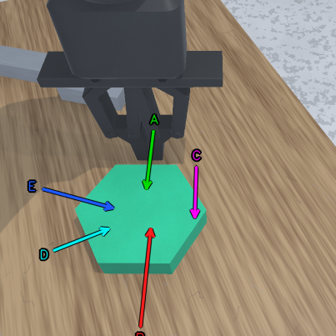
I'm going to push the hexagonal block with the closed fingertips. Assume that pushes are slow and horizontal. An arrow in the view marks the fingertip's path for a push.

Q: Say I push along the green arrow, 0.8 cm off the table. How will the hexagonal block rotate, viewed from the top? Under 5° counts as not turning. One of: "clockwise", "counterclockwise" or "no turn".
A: no turn
